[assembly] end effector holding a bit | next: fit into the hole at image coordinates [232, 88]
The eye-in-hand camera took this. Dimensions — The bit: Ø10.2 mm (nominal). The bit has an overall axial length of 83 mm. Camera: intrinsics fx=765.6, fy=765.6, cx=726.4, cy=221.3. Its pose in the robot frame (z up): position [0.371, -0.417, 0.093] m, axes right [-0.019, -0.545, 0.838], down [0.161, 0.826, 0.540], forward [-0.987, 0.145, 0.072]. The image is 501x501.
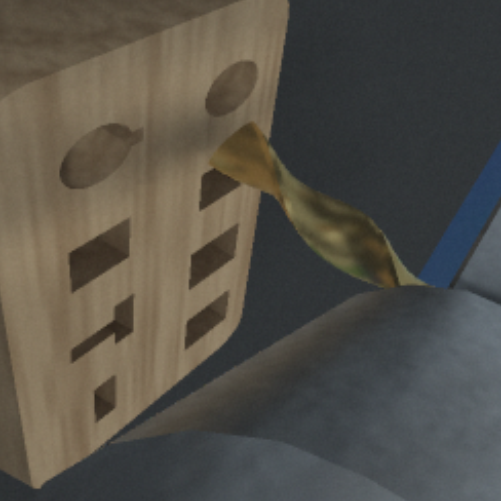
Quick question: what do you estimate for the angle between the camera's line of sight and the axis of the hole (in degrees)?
62.1 deg
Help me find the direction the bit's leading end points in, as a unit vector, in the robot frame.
[0.00, -0.15, -0.99]
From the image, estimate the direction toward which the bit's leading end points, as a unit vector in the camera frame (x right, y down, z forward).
[-0.75, -0.66, -0.09]
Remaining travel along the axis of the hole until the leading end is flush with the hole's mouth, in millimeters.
3 mm
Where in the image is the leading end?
[231, 143]
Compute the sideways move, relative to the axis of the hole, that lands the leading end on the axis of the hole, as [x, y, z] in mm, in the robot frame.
[1.2, -8.7, 0.0]
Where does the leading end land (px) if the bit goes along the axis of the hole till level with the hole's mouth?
[214, 132]
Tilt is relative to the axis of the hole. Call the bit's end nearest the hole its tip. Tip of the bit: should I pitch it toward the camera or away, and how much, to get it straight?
Away, 3.1°
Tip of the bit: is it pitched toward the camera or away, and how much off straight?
Toward, 3.1°
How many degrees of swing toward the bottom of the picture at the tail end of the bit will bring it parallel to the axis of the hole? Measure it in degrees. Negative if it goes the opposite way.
-7.9
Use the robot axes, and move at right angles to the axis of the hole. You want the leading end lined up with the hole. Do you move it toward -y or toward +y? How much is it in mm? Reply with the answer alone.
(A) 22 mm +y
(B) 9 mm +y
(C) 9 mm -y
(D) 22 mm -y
C
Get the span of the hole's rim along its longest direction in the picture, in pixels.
68 px
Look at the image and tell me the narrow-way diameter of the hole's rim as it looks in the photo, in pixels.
36 px
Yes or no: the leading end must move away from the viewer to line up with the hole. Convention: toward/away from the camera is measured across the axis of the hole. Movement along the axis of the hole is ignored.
no
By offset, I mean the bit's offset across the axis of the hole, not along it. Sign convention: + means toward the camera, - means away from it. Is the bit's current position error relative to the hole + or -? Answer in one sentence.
The error is -.
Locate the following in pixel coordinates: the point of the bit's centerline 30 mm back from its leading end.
[370, 257]
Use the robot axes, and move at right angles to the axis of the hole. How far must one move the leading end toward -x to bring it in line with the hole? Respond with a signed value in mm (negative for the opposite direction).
-1
